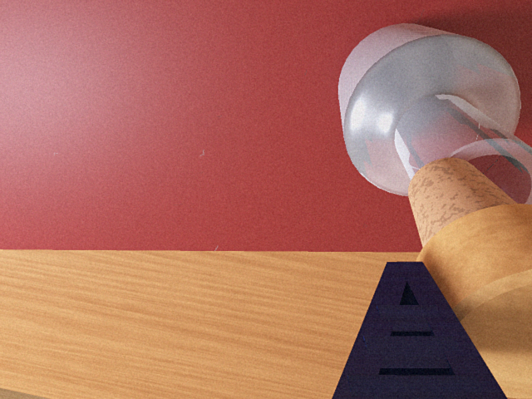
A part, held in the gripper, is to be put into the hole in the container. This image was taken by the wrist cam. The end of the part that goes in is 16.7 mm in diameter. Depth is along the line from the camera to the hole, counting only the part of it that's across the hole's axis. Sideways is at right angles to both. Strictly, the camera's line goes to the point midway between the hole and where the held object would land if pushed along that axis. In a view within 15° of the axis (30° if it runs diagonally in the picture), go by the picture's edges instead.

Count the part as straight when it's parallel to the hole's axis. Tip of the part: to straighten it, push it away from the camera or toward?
Away
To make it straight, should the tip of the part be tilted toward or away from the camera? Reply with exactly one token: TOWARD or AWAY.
AWAY
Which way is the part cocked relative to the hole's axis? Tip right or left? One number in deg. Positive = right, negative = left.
0.0
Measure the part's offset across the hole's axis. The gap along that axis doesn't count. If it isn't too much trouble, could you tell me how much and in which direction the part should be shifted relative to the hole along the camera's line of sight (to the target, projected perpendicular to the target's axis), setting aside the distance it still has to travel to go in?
6 mm away from the camera
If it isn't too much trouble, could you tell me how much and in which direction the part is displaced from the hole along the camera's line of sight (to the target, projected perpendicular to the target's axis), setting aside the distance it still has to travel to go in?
6 mm toward the camera
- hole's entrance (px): (484,193)
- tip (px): (443,188)
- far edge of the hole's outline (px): (504,221)
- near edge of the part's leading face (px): (425,164)
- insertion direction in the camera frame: [0.15, -0.48, 0.86]
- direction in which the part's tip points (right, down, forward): [0.11, -0.52, 0.85]
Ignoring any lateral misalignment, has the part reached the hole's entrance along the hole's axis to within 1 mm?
yes
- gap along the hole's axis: 1 mm
